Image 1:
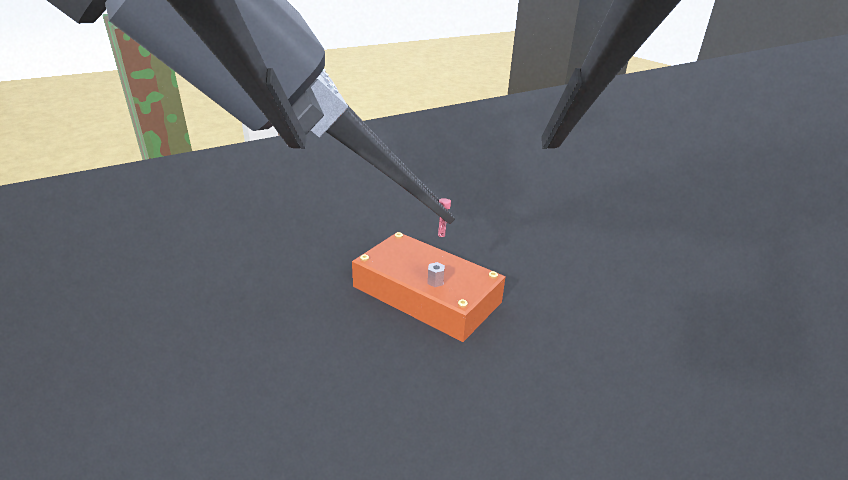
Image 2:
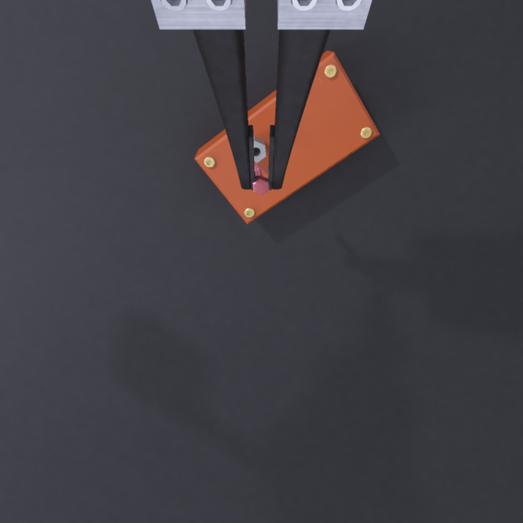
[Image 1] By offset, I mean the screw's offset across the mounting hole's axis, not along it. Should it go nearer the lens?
Yes
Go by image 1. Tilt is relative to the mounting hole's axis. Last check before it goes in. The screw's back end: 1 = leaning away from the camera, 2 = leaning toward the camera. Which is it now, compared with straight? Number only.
1
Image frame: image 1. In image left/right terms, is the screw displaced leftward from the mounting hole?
No
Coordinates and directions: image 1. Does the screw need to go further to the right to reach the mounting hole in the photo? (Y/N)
N
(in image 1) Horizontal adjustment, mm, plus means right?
-1.9 mm
